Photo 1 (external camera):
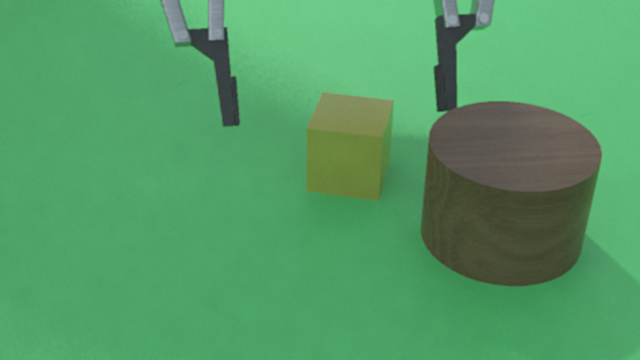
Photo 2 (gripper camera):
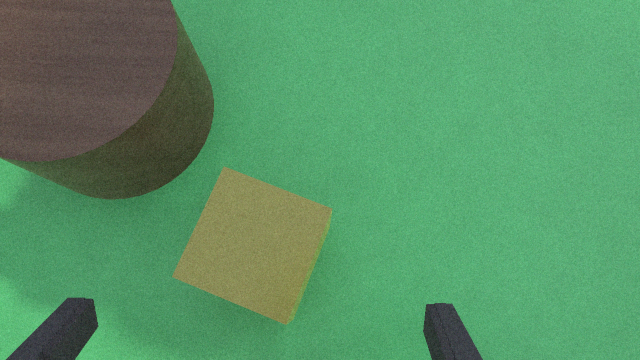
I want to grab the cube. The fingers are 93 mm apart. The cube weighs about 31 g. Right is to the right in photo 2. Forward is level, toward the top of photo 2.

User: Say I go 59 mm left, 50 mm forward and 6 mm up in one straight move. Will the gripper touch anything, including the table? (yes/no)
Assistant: yes
